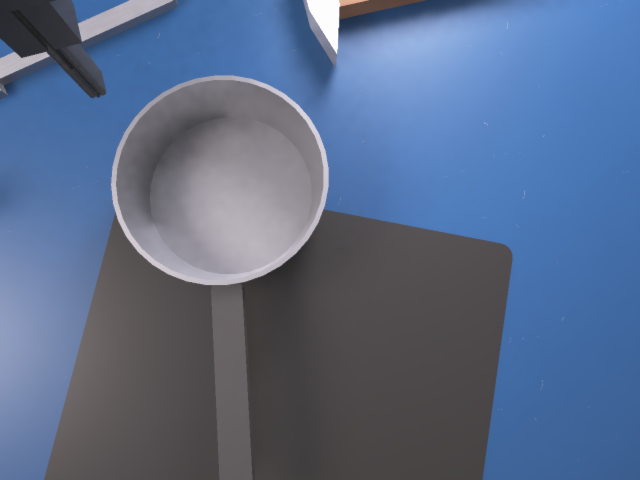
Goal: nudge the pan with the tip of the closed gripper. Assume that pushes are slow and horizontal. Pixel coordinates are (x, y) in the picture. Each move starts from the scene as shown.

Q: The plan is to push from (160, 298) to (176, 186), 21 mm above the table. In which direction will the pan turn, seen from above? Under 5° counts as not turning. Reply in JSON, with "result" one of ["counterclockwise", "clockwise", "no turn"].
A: {"result": "clockwise"}

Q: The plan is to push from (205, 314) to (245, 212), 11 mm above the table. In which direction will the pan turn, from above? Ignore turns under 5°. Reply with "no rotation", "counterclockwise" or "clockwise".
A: counterclockwise

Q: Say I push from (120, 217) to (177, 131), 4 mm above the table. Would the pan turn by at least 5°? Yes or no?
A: Yes

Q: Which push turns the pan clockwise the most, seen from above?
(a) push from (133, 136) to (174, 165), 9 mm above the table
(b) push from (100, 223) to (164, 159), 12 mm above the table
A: (b)

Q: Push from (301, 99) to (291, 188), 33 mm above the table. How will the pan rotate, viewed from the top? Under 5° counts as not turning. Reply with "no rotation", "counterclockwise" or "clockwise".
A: clockwise

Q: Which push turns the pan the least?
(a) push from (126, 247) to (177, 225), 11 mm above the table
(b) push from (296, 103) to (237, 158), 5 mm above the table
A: (a)
